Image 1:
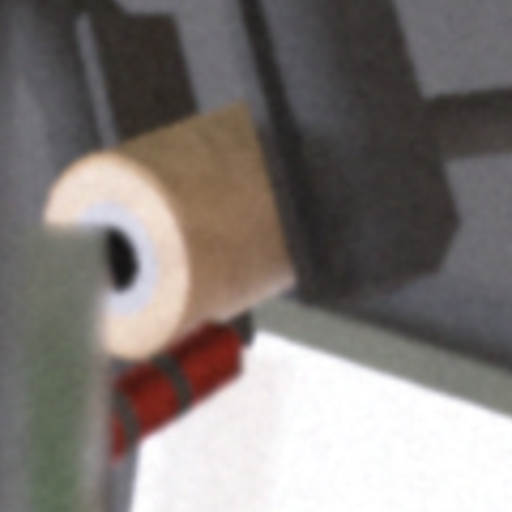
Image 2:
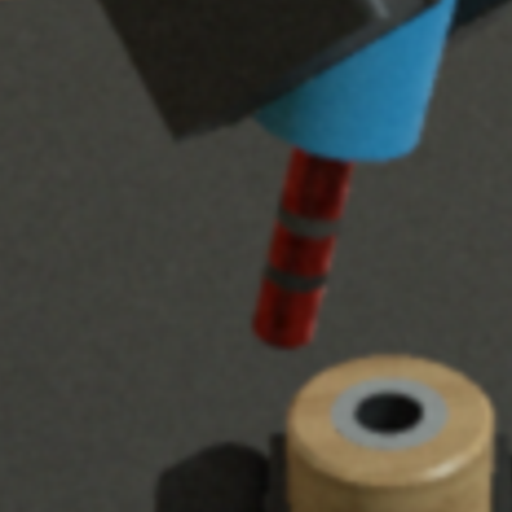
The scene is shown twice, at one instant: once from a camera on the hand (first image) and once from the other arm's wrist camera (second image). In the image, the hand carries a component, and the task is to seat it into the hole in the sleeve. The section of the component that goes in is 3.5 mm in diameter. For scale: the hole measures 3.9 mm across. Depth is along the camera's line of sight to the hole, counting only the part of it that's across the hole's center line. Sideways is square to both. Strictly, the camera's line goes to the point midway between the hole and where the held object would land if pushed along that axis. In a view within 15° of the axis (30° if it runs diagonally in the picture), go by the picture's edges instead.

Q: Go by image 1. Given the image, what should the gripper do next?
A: Swing the component's tail end 4 degrees up in the image and 14 degrees closer to the camera, pivoting on its tip. Shift the component 6.7 mm up in the image and 5.8 mm farther from the camera. Then push it straight in.
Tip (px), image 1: [229, 345]
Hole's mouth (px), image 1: [114, 258]
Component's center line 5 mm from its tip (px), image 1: [158, 391]
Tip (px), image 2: [279, 338]
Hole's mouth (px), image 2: [389, 413]
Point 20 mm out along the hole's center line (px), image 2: [386, 89]
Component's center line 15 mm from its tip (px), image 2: [336, 101]
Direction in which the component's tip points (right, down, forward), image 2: [-0.21, 0.80, 0.57]
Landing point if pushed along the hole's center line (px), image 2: [279, 345]
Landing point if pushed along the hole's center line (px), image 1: [235, 342]

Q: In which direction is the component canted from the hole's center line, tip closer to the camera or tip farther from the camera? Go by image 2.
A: Closer

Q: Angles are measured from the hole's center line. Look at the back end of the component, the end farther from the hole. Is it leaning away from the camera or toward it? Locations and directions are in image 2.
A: Away
